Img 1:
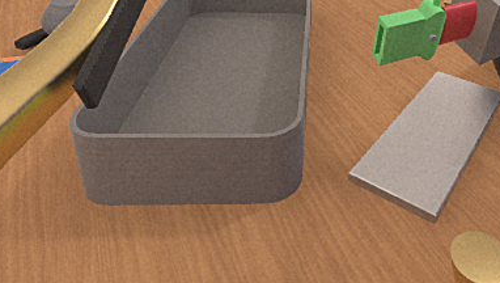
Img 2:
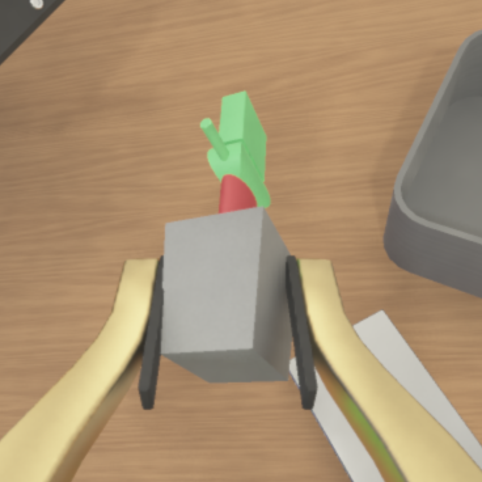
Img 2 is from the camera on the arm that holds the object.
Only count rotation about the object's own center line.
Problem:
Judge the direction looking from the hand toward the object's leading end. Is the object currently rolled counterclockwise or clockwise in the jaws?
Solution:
Counterclockwise

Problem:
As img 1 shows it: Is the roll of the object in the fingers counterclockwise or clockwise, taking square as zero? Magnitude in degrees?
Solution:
Clockwise, 22°

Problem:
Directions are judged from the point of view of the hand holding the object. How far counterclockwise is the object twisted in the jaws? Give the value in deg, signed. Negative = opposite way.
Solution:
22

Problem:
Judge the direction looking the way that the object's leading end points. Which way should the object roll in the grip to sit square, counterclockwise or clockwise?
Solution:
Clockwise
